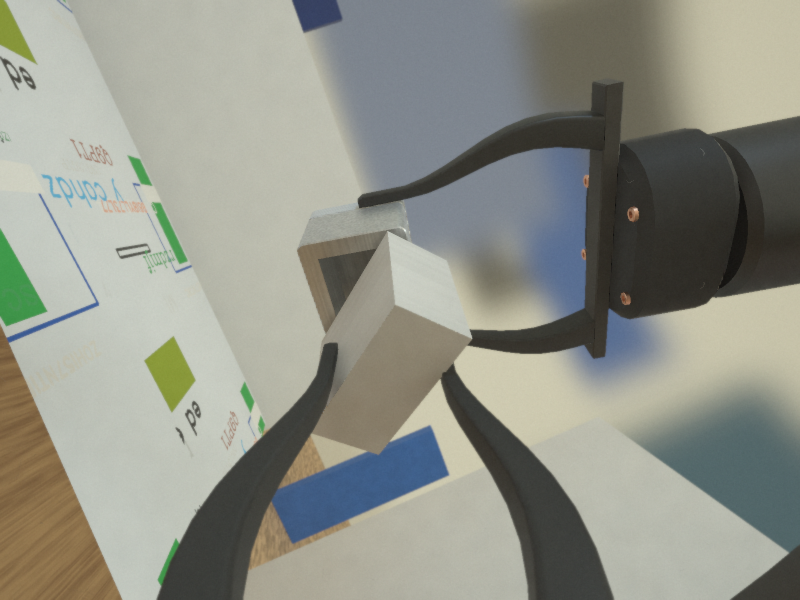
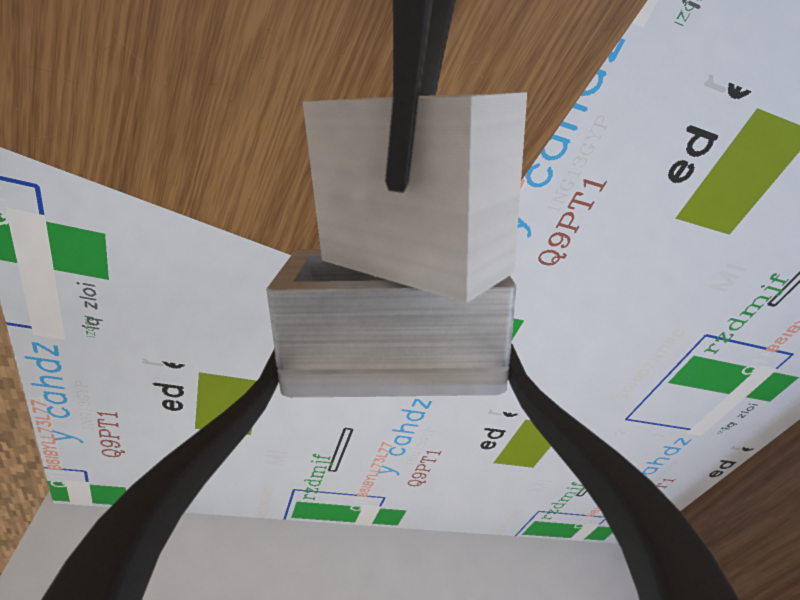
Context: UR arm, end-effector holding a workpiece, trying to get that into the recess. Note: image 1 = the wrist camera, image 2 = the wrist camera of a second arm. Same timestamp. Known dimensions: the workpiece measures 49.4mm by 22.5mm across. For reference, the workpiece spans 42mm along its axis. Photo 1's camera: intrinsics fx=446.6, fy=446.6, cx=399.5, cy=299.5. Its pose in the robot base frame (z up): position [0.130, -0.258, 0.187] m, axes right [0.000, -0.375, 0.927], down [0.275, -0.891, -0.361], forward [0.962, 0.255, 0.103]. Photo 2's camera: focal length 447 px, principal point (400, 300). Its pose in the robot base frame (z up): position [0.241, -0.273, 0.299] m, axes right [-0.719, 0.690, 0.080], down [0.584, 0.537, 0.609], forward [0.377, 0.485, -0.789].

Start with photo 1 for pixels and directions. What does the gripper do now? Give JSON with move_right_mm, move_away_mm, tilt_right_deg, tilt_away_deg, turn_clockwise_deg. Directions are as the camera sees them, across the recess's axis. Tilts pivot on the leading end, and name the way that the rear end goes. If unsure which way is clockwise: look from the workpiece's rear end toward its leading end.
{"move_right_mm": -3.3, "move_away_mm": 6.7, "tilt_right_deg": -3, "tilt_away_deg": -1, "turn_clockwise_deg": -41}
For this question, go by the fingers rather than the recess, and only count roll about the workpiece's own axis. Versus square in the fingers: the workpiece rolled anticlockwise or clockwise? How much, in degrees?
Clockwise, 30.9°
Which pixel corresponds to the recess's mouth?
(371, 316)
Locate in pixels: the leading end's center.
(381, 302)
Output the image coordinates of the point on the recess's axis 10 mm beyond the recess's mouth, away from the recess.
(370, 332)
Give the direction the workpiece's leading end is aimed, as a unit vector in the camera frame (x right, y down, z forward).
[-0.07, -0.54, 0.84]
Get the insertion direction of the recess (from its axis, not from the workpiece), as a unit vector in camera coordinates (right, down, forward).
[-0.02, -0.52, 0.85]
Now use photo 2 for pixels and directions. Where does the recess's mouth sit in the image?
(392, 265)
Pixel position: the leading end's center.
(412, 266)
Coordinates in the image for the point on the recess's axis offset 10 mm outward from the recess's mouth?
(391, 231)
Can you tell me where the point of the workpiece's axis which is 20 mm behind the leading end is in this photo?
(410, 192)
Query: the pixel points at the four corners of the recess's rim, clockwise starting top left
(310, 254), (475, 252), (490, 279), (293, 281)
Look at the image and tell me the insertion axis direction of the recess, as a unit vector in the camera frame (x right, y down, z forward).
[0.01, 0.92, 0.39]
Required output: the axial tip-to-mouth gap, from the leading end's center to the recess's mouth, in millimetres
1 mm
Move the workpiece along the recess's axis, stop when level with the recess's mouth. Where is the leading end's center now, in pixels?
(412, 270)
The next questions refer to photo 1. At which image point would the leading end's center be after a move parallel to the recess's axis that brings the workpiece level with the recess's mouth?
(381, 300)
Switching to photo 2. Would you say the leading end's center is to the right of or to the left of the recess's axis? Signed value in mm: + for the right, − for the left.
6
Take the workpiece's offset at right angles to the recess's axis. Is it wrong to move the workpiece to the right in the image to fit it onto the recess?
Yes
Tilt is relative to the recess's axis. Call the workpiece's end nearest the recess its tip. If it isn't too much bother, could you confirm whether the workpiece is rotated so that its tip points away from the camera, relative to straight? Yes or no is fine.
Yes
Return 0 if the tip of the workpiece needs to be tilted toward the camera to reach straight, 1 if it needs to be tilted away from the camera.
0
